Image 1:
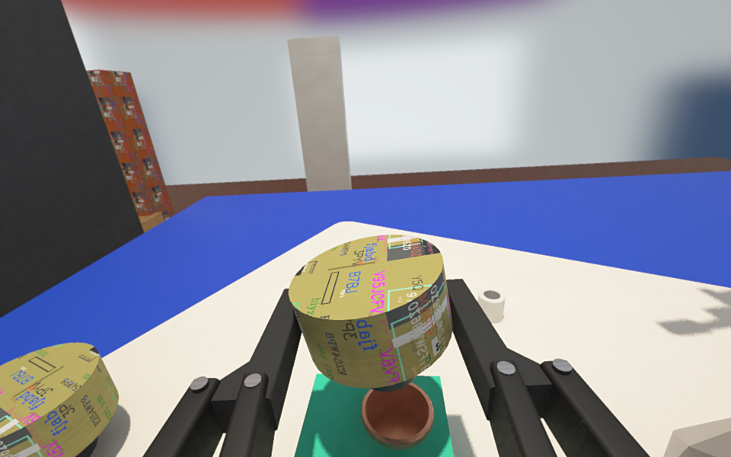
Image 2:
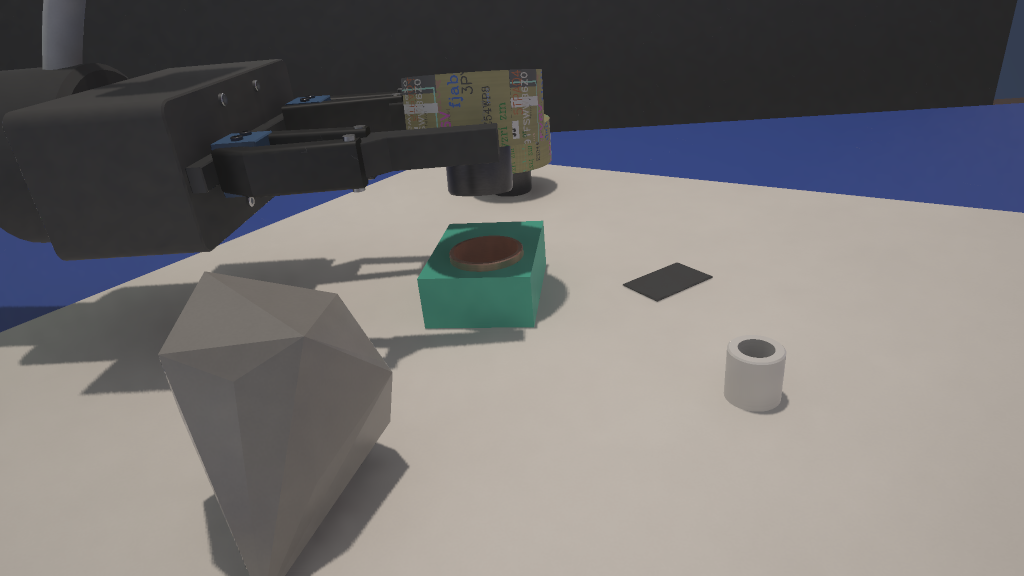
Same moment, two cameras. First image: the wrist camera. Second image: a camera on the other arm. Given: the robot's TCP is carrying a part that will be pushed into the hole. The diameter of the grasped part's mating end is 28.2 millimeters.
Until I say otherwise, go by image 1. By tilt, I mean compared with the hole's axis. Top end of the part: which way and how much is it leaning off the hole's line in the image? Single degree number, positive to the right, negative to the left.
-9°

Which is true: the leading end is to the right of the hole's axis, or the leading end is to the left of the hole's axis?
Left

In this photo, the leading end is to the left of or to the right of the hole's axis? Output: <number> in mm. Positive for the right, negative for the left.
-2.8

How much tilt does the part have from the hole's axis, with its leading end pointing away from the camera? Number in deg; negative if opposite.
0
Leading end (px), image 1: (389, 365)
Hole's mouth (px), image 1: (396, 407)
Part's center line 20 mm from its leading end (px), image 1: (379, 328)
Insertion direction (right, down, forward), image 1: [0.06, 0.92, 0.39]
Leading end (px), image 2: (480, 191)
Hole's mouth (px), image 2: (485, 249)
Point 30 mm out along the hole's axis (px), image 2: (478, 184)
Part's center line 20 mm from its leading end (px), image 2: (477, 144)
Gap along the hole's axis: 26.1 mm
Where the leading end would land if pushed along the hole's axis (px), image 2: (486, 246)
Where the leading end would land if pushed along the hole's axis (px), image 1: (390, 407)
